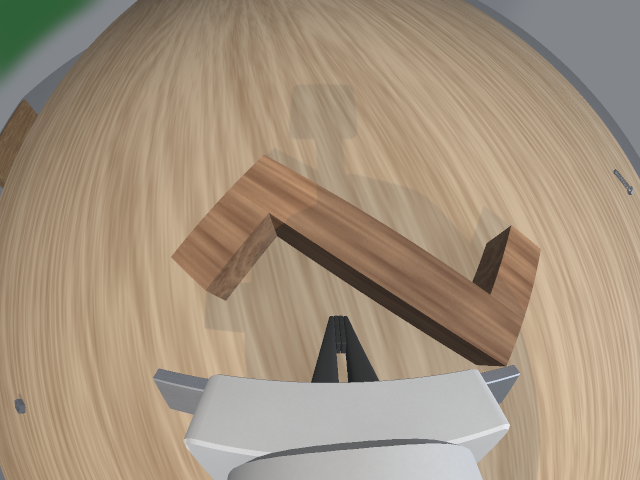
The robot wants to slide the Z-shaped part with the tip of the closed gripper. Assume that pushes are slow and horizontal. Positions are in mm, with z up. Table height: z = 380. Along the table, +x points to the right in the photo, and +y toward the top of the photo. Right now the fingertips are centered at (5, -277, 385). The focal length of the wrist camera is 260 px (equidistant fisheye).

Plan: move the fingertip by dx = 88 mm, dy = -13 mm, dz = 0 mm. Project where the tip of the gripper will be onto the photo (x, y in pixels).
(490, 331)

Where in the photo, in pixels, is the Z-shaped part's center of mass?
(378, 264)

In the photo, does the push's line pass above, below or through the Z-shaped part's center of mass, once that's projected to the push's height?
Below it

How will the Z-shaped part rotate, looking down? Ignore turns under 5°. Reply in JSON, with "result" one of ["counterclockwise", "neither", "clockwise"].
{"result": "counterclockwise"}
